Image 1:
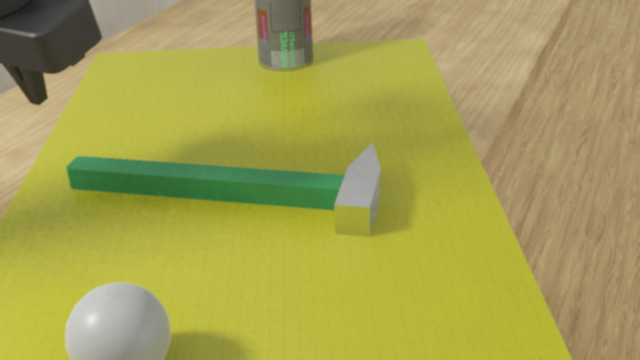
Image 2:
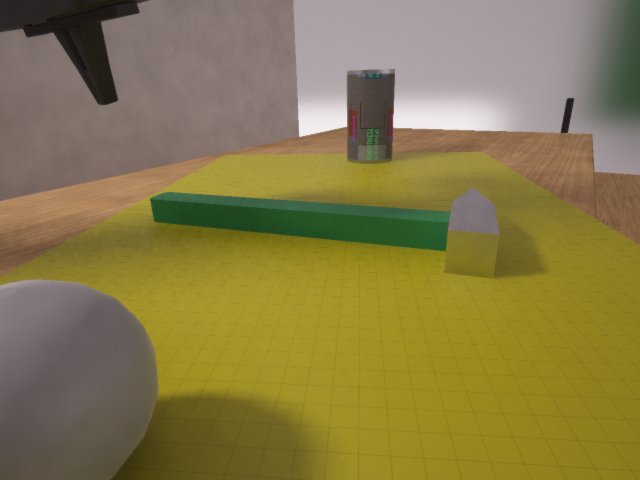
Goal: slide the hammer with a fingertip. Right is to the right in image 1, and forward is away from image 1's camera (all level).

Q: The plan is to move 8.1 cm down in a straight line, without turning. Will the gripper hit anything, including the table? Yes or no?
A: No
